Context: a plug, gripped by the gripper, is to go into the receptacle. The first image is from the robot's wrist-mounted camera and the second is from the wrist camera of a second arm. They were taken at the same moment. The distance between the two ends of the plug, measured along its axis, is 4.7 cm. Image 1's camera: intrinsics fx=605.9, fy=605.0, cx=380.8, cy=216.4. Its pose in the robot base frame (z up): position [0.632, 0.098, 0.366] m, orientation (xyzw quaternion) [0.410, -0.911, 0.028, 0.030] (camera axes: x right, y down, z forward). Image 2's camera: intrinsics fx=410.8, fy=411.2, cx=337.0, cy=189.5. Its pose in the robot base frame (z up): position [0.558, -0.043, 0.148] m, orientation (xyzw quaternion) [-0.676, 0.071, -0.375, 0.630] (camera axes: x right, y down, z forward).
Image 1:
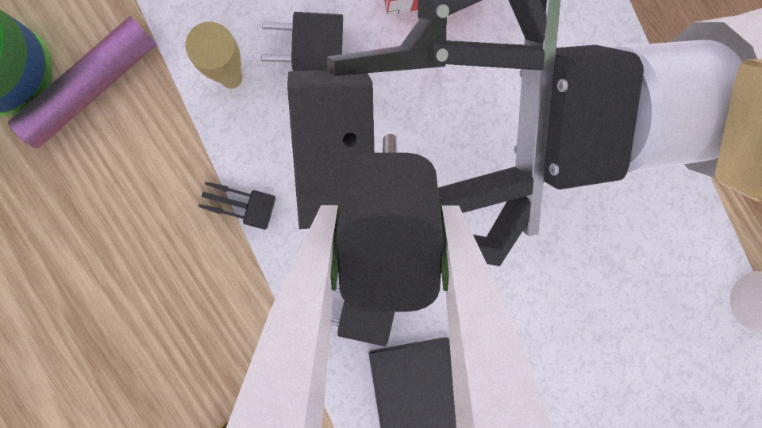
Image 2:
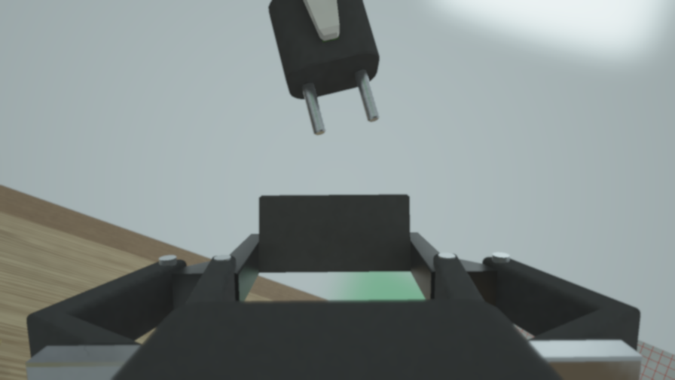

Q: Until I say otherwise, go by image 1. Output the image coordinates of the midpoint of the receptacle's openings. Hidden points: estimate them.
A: [351, 166]

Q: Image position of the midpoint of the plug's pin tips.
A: [390, 165]

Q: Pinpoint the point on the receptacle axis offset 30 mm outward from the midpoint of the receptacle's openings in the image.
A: [359, 198]

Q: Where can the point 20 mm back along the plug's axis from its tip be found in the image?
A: [389, 204]

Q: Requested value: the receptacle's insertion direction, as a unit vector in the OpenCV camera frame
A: [-0.13, -0.40, 0.91]

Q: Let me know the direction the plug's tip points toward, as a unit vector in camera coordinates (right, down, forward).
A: [0.01, -0.61, 0.79]

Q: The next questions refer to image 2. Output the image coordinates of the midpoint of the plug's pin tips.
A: [347, 126]

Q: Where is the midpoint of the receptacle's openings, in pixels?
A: [326, 195]

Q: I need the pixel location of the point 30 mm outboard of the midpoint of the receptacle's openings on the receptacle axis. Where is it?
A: [326, 114]

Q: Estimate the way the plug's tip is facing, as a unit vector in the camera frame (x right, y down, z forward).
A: [0.25, 0.95, -0.19]

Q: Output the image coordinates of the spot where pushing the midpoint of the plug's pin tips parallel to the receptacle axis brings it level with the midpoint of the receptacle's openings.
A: [347, 194]

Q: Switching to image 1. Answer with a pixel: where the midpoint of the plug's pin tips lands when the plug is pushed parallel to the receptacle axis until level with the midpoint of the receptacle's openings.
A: [380, 144]

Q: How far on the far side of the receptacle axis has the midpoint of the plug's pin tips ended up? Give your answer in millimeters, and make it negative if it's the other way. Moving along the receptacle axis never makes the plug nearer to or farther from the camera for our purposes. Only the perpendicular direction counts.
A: -4.2

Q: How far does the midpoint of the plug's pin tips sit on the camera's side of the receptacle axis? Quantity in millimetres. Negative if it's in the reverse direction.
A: +4.2

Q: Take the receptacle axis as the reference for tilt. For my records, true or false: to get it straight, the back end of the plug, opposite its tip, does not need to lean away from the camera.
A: True

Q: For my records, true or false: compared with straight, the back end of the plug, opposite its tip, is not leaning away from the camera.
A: False

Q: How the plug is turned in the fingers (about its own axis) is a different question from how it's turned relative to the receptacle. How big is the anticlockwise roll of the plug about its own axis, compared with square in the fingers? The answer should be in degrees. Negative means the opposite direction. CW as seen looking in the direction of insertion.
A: 0.0

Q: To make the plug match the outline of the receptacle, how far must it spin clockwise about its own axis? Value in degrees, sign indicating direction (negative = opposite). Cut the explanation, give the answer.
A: 0.0

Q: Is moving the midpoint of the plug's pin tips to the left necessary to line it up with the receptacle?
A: yes

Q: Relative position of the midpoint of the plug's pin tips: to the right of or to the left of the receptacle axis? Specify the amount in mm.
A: 12.1 mm right

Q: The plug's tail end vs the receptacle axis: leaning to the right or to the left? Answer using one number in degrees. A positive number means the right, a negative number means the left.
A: -11.5

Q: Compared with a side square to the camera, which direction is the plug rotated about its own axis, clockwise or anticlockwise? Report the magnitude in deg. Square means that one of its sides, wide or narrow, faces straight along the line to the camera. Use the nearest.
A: 0.0°

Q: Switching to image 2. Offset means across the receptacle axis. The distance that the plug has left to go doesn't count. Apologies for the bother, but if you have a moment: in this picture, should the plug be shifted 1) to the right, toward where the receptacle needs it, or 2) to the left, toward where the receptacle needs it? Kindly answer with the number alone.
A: 2
